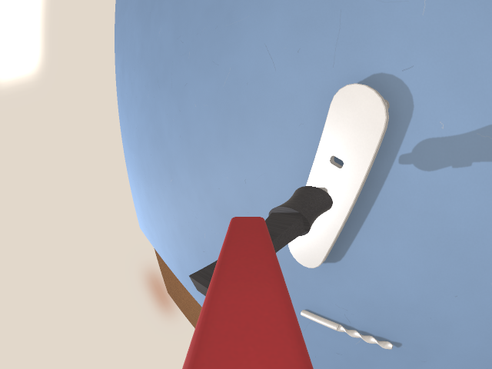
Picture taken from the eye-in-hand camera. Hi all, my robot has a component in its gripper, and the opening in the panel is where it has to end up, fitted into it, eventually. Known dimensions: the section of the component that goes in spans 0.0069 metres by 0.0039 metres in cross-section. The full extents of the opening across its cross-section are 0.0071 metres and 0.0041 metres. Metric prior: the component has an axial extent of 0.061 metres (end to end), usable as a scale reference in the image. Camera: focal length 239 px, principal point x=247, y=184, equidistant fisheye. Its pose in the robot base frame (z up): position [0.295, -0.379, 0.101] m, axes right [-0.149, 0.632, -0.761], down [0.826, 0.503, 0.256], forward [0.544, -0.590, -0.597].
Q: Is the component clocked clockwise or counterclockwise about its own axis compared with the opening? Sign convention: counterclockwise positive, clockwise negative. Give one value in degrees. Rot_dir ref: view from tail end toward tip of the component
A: 29
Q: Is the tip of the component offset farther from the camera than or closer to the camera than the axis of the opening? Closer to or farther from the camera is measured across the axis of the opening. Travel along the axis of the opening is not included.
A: Farther
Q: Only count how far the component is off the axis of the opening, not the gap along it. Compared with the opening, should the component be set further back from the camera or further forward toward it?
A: Further forward
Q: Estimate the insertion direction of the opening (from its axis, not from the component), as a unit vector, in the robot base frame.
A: [0.00, 0.00, -1.00]
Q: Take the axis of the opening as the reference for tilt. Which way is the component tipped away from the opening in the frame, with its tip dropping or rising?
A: rising
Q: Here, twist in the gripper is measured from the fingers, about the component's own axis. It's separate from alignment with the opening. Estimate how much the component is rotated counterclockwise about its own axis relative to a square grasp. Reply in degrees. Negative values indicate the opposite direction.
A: 18
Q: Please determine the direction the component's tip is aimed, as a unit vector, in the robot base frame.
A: [-0.13, -0.13, -0.98]
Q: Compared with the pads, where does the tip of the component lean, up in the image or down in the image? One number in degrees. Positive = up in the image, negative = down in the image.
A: 8
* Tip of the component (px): x=321, y=191
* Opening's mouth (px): x=336, y=162
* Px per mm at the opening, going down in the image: 2.2
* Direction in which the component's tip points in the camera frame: [0.68, -0.43, 0.59]
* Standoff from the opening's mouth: 13.8 mm
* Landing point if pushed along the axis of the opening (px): x=337, y=182
